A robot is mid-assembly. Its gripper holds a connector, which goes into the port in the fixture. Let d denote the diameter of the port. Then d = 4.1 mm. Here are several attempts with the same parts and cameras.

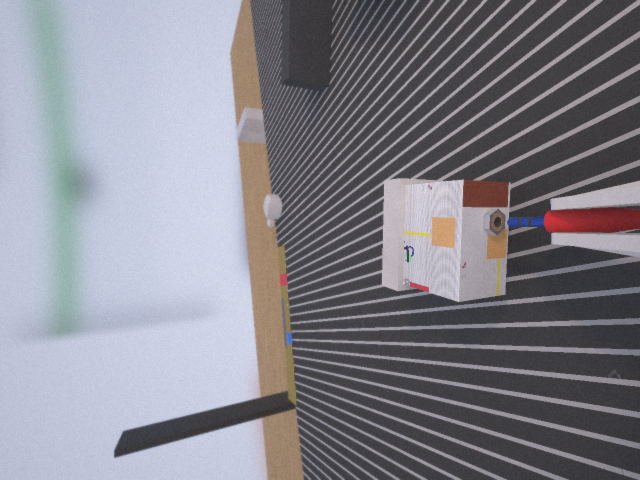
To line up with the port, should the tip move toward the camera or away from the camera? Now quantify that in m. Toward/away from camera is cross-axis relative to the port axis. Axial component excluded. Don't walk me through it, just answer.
Toward, 0.0011 m
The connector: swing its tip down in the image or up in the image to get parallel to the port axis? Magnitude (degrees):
Up, 4 deg
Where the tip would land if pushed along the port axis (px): (499, 222)

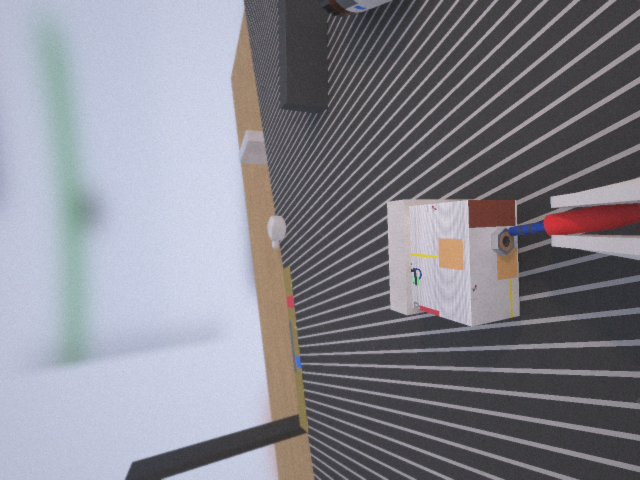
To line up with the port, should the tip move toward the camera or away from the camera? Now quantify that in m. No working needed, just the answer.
Toward, 0.0017 m
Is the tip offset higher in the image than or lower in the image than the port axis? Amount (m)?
Higher, 0.0036 m
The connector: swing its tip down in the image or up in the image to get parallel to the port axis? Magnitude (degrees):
Up, 8 deg
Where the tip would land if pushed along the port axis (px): (509, 231)

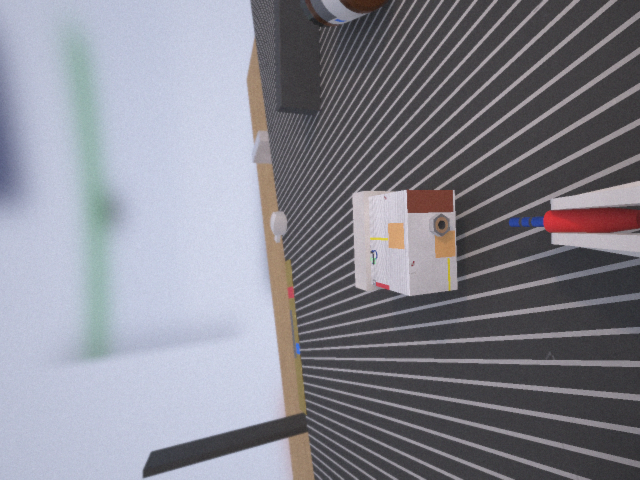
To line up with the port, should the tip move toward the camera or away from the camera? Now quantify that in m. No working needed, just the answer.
Toward, 0.0091 m
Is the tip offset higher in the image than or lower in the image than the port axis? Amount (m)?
Higher, 0.0003 m
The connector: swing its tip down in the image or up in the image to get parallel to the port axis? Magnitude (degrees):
0 deg
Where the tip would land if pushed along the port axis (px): (457, 223)

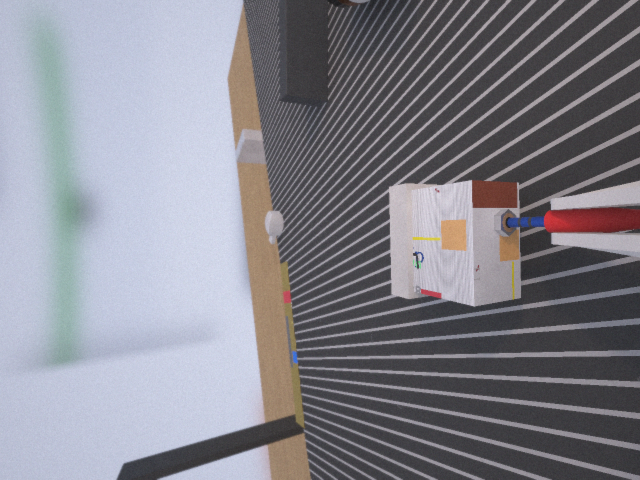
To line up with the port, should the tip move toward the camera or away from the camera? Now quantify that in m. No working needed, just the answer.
0.0000 m
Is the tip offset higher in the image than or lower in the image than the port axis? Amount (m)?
0.0000 m
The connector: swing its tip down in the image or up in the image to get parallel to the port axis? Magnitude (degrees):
0 deg
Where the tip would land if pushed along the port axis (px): (508, 222)

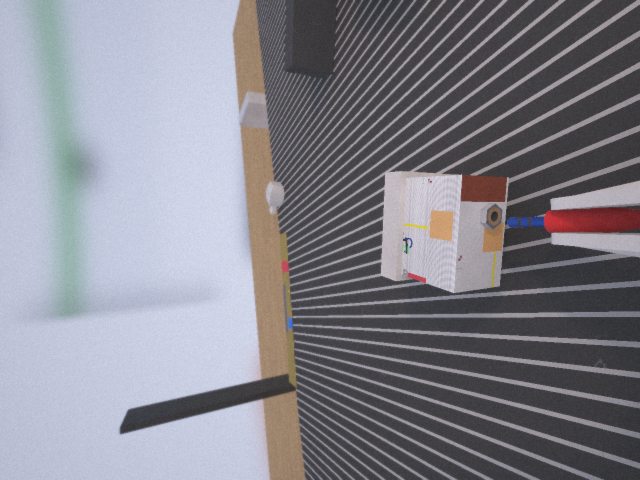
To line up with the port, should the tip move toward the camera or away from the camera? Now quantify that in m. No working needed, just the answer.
Away, 0.0007 m
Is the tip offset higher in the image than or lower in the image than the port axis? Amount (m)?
Lower, 0.0018 m
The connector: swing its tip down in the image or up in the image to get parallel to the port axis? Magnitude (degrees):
Up, 6 deg
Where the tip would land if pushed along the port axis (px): (492, 221)

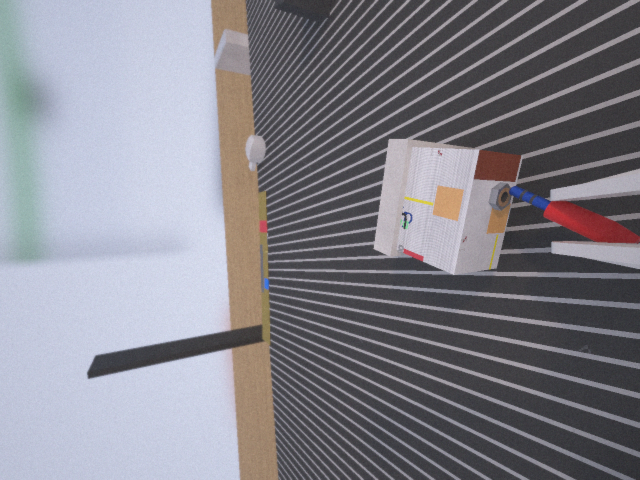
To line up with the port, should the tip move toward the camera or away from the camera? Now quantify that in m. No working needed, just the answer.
0.0000 m
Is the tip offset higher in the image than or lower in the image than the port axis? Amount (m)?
Higher, 0.0030 m
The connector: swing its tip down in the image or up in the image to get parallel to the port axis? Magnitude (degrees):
Down, 16 deg
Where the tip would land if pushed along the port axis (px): (506, 188)

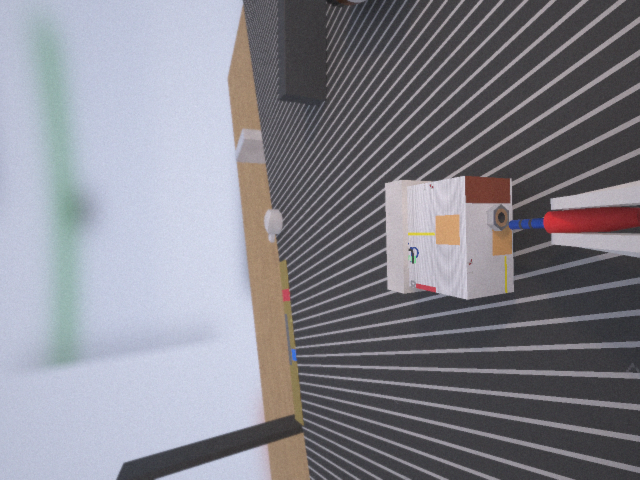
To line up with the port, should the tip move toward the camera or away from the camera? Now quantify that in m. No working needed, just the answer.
Toward, 0.0010 m
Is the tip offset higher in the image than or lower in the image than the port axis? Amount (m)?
Lower, 0.0029 m
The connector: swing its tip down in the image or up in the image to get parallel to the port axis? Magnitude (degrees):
Up, 2 deg
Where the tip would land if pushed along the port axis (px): (503, 225)

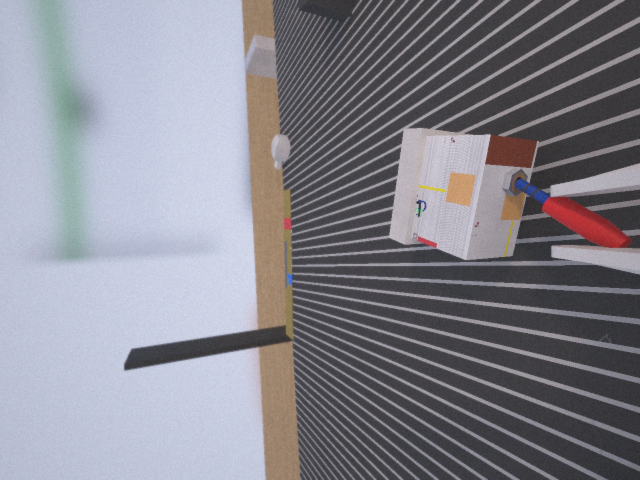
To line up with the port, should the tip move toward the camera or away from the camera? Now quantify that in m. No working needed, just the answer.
Away, 0.0013 m
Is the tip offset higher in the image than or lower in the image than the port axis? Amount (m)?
Higher, 0.0001 m
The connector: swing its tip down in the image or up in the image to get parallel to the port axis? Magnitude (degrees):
Down, 22 deg
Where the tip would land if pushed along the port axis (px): (516, 182)
